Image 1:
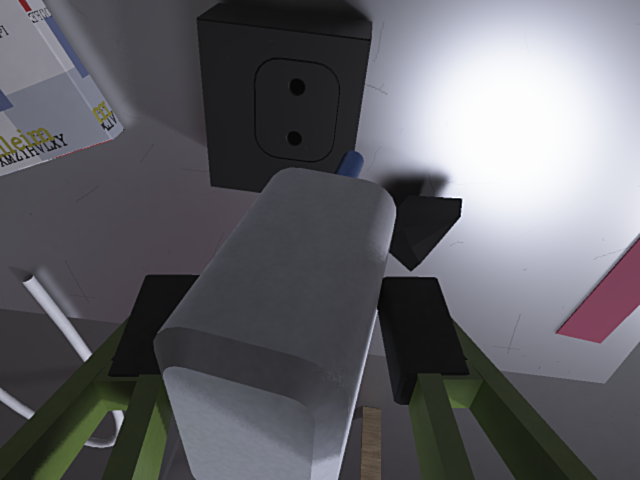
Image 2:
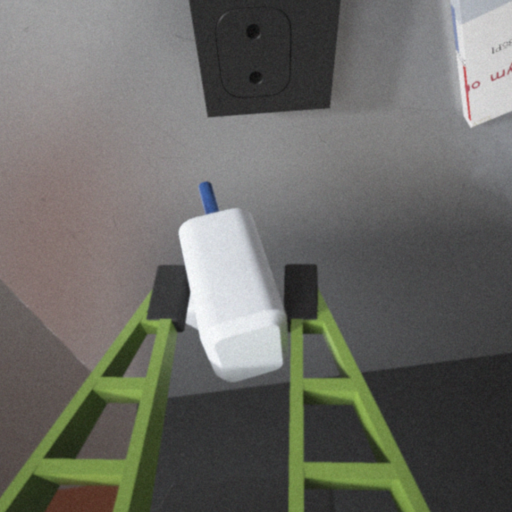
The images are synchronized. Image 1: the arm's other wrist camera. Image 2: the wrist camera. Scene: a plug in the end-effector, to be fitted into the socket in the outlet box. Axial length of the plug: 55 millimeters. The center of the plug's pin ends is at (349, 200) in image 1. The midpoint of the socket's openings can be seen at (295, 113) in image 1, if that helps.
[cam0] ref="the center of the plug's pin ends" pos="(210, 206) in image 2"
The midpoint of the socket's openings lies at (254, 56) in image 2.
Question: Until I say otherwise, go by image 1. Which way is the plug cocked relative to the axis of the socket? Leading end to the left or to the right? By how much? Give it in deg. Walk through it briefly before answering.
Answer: Leading end at (349, 200)
50 mm back along its center line: (261, 409)
If it were straight, that would be at (326, 425)
The difference has a component of 66.0 px to the left
At about 8.13 px/mm, that's 66.0 / 8.13 = 8.1 mm
Its tail end leans asin(8.1 / 50) = 9° that way, so its leading end points to the right
So: 9 degrees right
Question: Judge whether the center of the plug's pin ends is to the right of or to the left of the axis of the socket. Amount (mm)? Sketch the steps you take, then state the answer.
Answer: Leading end at (349, 200), socket at (295, 113)
Gap along the axis ≈ 69.4 mm
Pushed straight in, it lands at (360, 86)
Its miss has a component of 56.6 px to the right
Scale that way ≈ 2.92 px/mm
Offset = 56.6 / 2.92 = 19.4 mm
So: 19.4 mm right
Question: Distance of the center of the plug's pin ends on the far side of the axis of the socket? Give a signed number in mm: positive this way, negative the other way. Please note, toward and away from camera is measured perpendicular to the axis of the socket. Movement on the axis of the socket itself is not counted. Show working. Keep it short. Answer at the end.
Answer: Image 1: leading end at (349, 200), socket at (295, 113)
Image 2: leading end at (210, 206), socket at (254, 56)
Let g be the gap along the axis, d the offset away from image 1's camera, and s the offset to the right in image 1
s ≈ 19.4 mm
In image 1 it looks 11.9 mm out along the axis: 0.41 g + 0.9 d - 0.14 s = 11.9
In image 2 it looks 41.9 mm out along the axis: 0.48 g - 0.85 d - 0.22 s = 41.9
Solving: g = 69.2 mm, d = -15.3 mm
So: -15.3
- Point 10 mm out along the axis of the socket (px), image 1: (290, 125)
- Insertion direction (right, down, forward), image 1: [0.11, -0.62, 0.77]
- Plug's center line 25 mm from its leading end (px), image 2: (226, 265)
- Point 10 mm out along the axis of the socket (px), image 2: (257, 69)
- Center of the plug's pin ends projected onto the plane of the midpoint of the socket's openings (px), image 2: (205, 87)
